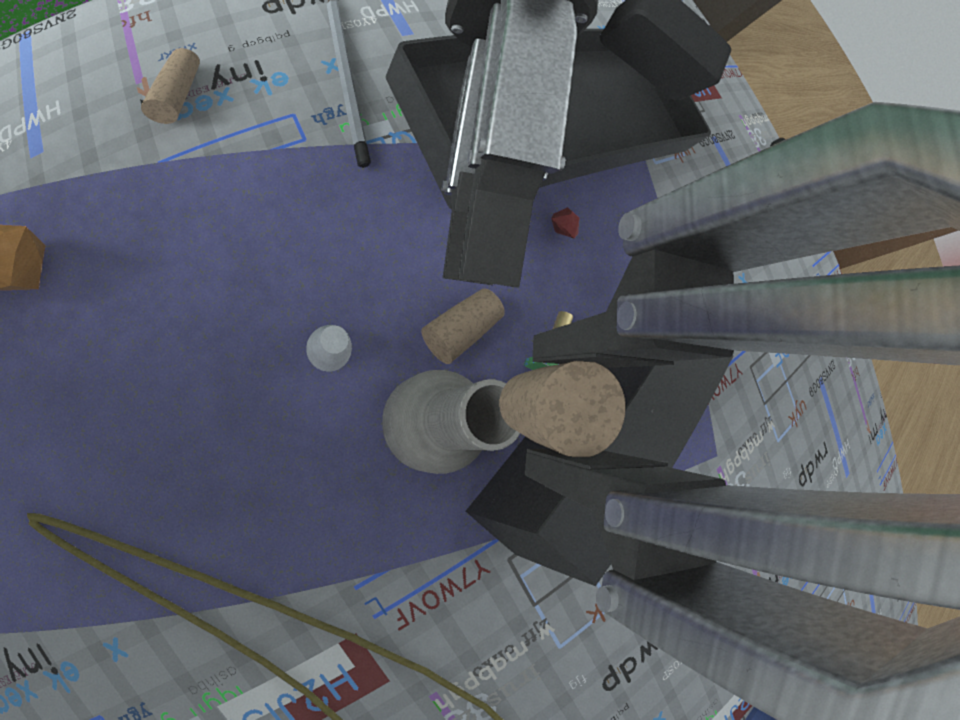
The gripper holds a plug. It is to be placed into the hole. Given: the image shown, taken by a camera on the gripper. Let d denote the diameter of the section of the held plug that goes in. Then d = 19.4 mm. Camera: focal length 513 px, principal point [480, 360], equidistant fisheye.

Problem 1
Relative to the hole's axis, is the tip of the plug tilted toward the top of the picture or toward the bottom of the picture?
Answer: up
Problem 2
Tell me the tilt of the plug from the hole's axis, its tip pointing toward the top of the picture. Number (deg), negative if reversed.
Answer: 5.3
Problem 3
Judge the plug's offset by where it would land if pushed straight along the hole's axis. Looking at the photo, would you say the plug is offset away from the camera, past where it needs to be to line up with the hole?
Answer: No
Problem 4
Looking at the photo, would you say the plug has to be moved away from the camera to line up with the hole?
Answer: Yes
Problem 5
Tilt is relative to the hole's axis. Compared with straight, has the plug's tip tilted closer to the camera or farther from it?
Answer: Farther from the camera.
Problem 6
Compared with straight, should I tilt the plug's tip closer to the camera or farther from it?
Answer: Closer to the camera.
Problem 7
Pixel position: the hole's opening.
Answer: [493, 414]
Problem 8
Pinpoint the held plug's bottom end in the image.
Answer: [528, 402]
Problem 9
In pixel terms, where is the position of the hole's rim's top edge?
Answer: [488, 385]
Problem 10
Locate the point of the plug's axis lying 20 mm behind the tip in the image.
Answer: [555, 406]
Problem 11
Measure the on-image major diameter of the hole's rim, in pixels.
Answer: 60
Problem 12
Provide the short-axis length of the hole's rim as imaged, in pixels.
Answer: 54
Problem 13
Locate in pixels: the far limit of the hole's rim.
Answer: [519, 410]
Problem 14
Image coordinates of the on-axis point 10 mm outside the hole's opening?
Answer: [506, 412]
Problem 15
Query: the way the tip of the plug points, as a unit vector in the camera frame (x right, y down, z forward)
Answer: [-0.23, 0.04, 0.97]
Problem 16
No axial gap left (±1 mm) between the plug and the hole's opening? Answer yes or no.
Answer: no
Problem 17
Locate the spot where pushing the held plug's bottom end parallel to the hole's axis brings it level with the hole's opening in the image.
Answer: [484, 410]
